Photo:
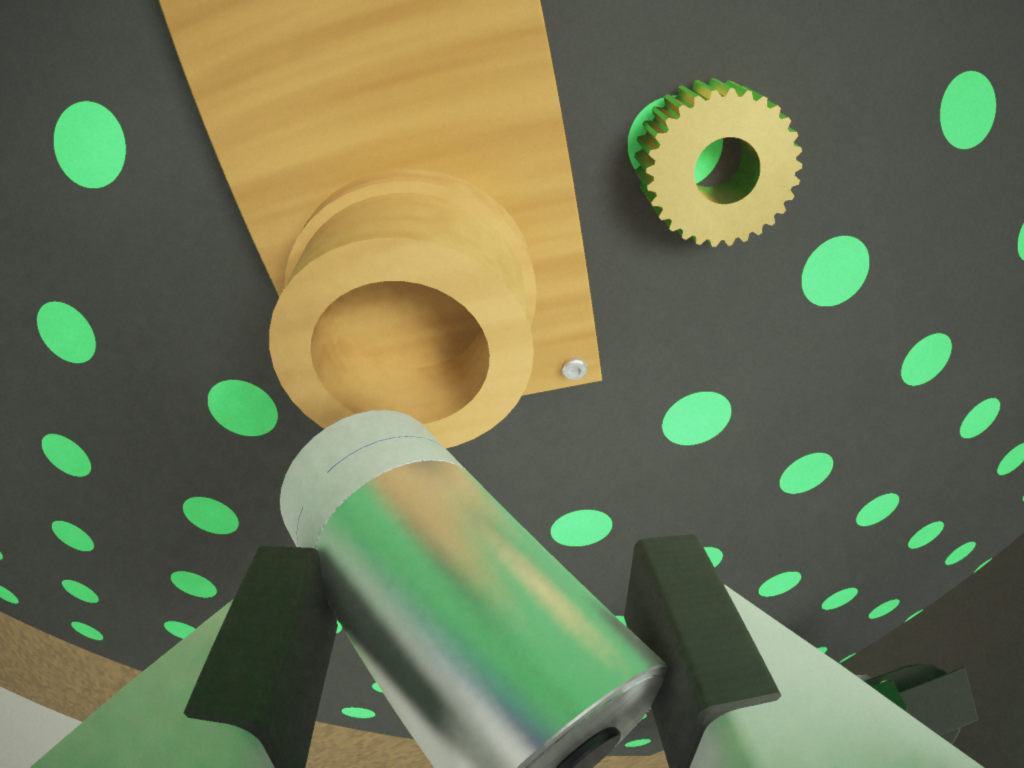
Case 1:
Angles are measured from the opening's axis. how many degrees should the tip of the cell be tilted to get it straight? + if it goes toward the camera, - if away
+14°
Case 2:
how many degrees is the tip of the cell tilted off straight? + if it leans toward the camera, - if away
-14°
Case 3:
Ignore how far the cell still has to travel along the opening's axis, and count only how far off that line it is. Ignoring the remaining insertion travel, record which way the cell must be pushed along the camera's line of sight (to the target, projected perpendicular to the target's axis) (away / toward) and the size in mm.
Toward, 13 mm
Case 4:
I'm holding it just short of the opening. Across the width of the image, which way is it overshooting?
To the left.
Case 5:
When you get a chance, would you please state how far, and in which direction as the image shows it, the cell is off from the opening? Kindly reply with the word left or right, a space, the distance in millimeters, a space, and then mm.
left 3 mm
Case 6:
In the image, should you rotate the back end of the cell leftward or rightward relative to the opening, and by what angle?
Leftward, 31°
